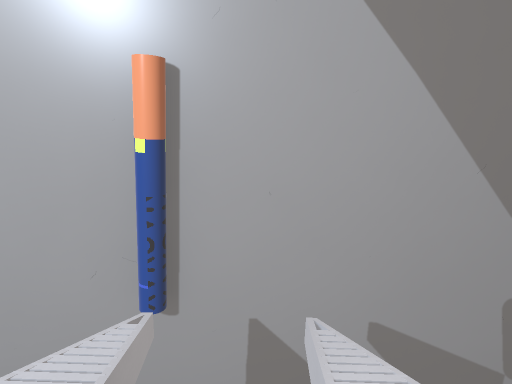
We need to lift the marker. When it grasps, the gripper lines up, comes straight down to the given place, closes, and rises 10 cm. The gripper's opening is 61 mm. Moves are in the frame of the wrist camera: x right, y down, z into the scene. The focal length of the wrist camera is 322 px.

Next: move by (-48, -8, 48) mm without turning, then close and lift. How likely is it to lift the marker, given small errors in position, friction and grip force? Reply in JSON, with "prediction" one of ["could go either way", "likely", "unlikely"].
{"prediction": "unlikely"}
